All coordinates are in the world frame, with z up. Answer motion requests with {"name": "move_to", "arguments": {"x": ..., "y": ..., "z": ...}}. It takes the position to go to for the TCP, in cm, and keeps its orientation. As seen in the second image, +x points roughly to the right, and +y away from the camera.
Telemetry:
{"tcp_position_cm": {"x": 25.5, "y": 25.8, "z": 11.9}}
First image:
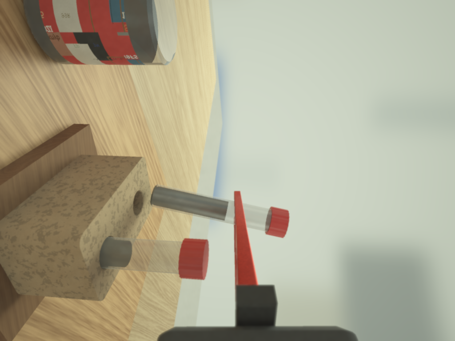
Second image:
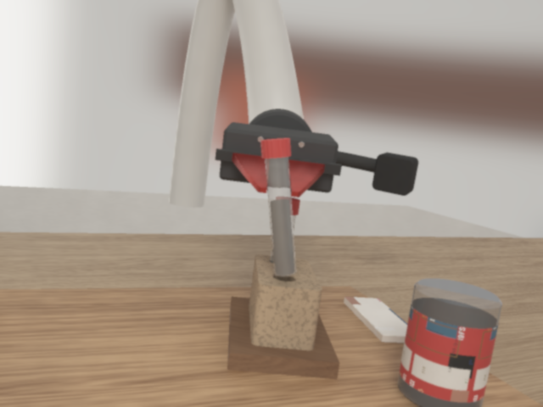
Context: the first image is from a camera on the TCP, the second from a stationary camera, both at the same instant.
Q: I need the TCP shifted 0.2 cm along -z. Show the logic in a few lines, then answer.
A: Now at {"x": 25.5, "y": 25.8, "z": 11.9}
Move by {"x": 0.0, "y": 0.0, "z": -0.2}
x: 25.5 + 0.0 = 25.5
y: 25.8 + 0.0 = 25.8
z: 11.9 - 0.2 = 11.7
Answer: {"name": "move_to", "arguments": {"x": 25.5, "y": 25.8, "z": 11.7}}
